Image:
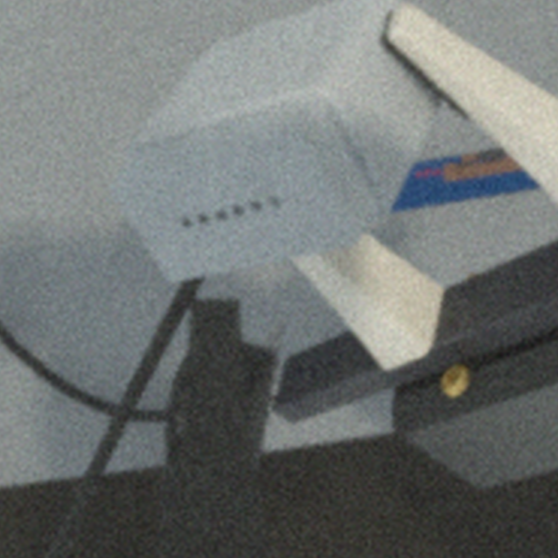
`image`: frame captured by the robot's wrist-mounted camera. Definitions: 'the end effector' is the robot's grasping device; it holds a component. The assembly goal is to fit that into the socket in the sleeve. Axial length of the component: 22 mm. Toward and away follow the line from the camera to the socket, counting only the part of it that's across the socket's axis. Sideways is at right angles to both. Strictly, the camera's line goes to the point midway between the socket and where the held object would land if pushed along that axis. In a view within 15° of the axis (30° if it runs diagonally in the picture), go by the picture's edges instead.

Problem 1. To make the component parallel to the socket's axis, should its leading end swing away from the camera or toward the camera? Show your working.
If it were straight, the component would be seen about 50° from end-on
It's seen about 46° from end-on
Its rear end leans 50 - 46 = 4° toward the camera, so its leading end points away from the camera
Final answer: toward

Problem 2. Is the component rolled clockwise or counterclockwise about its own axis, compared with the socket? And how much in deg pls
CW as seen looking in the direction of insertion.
56° counterclockwise

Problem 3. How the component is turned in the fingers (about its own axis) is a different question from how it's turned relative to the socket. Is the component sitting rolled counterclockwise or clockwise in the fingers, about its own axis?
clockwise

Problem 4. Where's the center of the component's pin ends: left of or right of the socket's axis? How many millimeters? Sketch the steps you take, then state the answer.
Leading end at (274, 369), socket at (229, 213)
Gap along the axis ≈ 16.7 mm
Pushed straight in, it lands at (328, 268)
Its miss has a component of 113.6 px right
Scale that way ≈ 8.88 px/mm
Offset = 113.6 / 8.88 = 12.8 mm
Final answer: 12.8 mm right

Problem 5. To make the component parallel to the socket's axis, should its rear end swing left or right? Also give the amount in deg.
3° right

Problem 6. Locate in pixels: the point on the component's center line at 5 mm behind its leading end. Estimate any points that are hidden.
(255, 400)

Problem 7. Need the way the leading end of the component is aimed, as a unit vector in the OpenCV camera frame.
[0.43, -0.57, 0.70]

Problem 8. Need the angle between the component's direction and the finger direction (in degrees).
26
